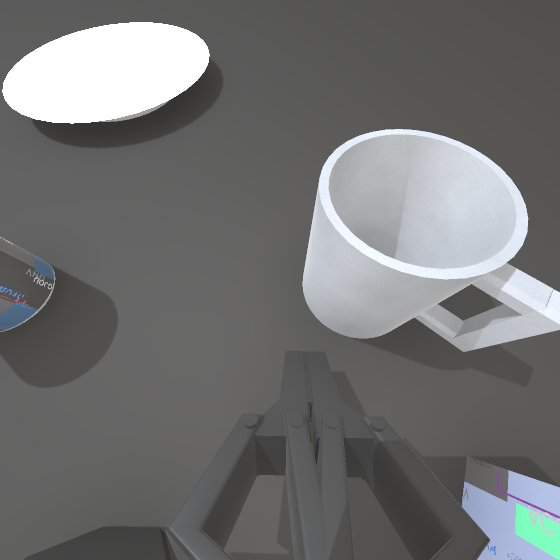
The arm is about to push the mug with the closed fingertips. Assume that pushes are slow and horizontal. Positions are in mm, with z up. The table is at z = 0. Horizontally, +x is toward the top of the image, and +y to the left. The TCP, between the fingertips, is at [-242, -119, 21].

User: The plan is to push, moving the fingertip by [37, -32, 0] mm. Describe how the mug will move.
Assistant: It slides along with almost no turn.
